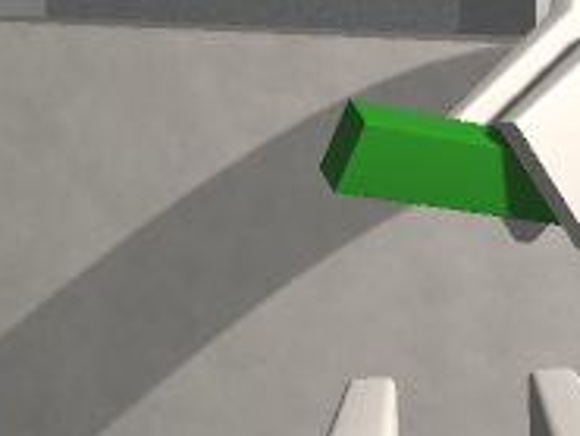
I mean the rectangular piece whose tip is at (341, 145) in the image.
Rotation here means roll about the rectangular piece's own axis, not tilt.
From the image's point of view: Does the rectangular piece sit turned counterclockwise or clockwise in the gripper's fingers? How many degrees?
31 deg clockwise
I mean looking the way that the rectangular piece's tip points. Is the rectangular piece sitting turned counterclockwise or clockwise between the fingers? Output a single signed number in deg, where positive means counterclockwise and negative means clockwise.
31
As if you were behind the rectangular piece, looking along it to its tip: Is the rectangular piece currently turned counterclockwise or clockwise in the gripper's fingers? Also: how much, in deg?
31 deg counterclockwise
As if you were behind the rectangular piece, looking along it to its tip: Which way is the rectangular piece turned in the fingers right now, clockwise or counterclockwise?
counterclockwise
